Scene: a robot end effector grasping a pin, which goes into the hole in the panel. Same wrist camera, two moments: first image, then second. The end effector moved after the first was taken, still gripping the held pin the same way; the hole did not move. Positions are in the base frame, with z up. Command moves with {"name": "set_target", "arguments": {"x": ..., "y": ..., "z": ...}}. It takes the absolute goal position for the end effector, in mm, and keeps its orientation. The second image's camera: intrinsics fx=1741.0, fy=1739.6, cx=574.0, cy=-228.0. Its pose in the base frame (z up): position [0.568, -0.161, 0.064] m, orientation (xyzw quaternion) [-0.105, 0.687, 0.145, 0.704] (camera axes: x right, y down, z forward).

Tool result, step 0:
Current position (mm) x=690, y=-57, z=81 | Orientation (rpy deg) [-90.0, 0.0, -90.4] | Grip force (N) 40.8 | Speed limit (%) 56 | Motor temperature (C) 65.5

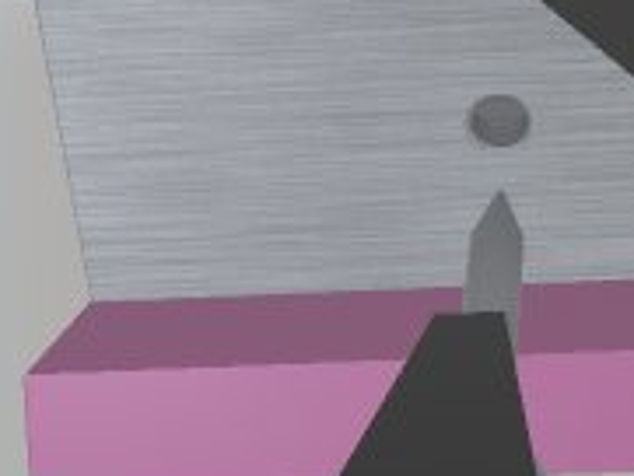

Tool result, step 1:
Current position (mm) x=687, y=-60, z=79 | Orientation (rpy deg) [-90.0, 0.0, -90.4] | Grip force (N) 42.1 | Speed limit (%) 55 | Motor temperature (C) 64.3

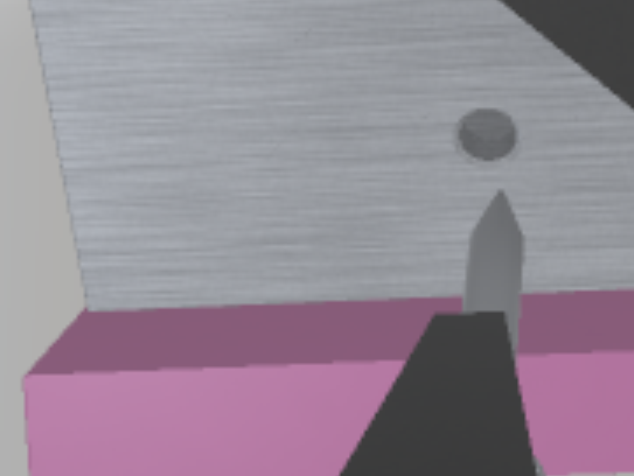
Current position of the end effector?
x=687, y=-60, z=79
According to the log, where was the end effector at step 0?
x=690, y=-57, z=81
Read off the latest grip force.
42.1 N
